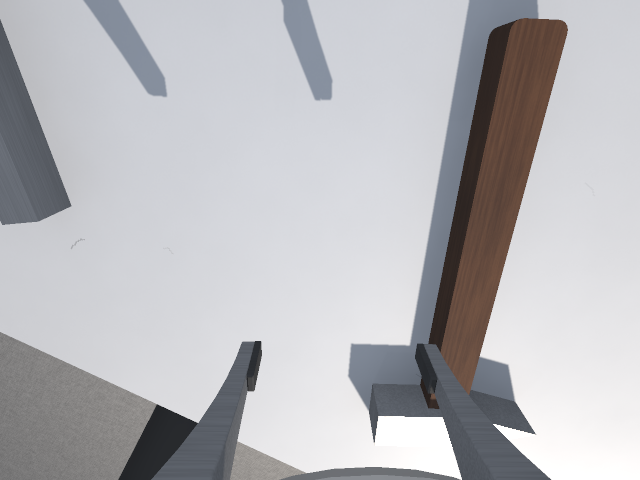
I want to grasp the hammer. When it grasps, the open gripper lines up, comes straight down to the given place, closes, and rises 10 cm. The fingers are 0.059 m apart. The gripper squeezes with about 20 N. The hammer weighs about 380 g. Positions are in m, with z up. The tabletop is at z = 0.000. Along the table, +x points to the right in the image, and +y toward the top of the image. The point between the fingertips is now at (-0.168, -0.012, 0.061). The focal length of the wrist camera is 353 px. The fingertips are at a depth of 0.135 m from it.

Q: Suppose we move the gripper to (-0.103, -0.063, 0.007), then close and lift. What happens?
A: It's held firmly, and lifts cleanly.

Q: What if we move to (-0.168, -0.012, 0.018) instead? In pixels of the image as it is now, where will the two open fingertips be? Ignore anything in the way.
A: (274, 289) and (393, 291)

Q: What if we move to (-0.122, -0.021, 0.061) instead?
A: (381, 365) and (530, 367)
